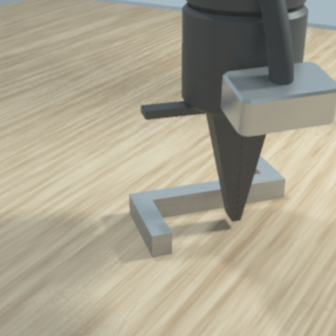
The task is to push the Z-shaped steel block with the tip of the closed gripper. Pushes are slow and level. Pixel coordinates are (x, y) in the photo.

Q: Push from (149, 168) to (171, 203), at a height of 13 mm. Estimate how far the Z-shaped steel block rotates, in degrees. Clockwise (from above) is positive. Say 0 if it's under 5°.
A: -15

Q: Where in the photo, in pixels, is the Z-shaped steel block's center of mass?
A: (208, 196)
